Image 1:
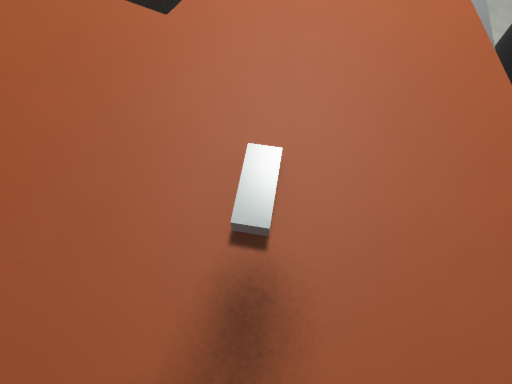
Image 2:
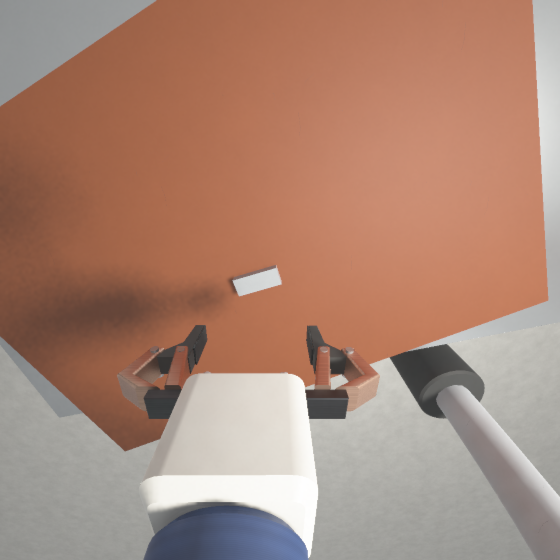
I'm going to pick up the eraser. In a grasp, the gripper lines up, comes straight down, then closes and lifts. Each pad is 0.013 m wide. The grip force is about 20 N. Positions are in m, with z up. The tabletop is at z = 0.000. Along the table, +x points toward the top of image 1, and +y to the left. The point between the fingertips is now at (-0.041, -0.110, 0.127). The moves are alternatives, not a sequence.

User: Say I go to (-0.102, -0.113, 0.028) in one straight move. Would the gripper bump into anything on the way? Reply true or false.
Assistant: false

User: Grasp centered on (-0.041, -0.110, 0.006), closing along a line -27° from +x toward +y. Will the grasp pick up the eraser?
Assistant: No.

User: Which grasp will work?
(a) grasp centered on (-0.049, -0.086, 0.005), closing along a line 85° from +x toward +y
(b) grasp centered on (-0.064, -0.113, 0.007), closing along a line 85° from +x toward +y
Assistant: (b)

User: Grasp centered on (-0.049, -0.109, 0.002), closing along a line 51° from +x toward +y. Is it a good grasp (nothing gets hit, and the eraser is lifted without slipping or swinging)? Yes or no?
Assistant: Yes

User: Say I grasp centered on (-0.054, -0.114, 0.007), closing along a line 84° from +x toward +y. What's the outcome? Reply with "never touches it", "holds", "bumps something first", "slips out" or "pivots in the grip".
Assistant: holds

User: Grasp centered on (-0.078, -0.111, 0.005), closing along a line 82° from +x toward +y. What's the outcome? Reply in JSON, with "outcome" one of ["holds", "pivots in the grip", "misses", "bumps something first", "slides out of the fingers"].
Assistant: {"outcome": "holds"}

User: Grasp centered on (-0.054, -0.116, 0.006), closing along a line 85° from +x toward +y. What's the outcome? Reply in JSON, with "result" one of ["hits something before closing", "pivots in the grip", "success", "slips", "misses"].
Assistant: {"result": "success"}

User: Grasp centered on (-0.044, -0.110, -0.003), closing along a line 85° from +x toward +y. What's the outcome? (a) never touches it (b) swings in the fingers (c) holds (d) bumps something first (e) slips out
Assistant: d
